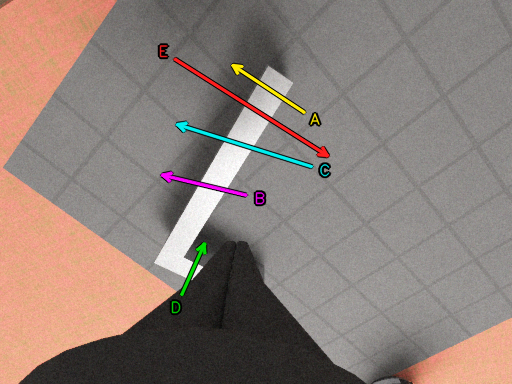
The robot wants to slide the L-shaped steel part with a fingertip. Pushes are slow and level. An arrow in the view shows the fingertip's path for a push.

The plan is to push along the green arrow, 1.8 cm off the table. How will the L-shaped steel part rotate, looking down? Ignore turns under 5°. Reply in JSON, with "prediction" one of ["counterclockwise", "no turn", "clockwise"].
{"prediction": "no turn"}
